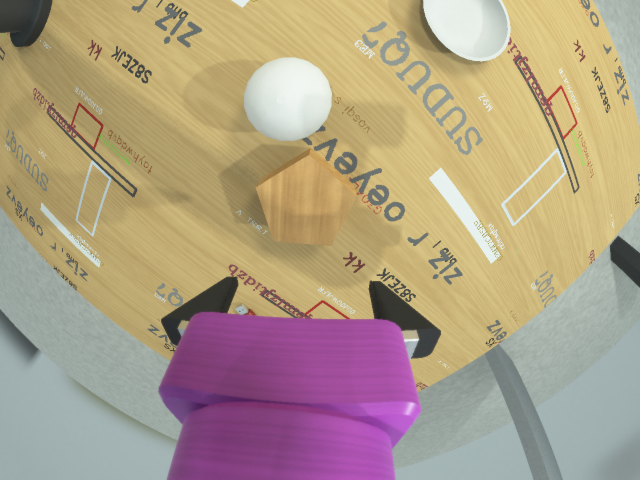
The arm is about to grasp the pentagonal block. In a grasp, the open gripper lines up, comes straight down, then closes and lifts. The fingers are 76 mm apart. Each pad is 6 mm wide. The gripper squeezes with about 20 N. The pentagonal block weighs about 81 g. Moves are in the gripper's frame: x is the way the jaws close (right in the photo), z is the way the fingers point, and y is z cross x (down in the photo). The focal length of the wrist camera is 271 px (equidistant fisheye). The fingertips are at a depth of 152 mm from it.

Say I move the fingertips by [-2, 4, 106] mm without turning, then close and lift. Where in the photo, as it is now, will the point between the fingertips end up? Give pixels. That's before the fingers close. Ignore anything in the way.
[308, 213]

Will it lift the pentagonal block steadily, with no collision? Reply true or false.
true
